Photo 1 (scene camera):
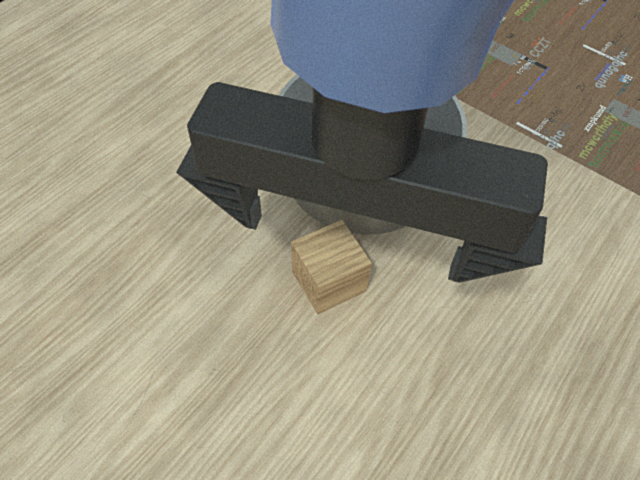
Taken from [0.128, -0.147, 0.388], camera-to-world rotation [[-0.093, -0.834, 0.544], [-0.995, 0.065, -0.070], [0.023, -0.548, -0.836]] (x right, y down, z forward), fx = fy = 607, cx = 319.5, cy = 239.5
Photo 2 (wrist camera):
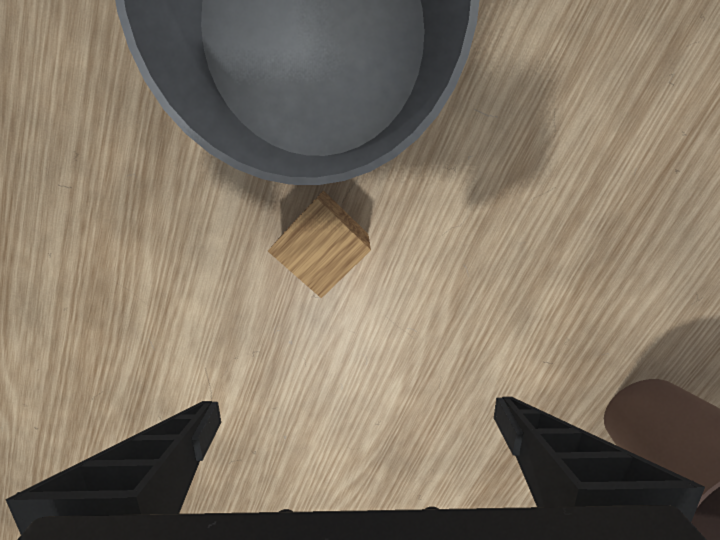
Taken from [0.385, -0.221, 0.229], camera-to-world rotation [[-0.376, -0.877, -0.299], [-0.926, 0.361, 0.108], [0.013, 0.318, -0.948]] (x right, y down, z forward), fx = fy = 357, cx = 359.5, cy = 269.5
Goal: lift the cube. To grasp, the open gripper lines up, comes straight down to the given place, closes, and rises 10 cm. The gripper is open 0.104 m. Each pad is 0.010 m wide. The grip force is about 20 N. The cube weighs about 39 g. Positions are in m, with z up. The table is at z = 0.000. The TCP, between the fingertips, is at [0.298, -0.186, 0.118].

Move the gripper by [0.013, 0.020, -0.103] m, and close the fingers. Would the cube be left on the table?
Yes.
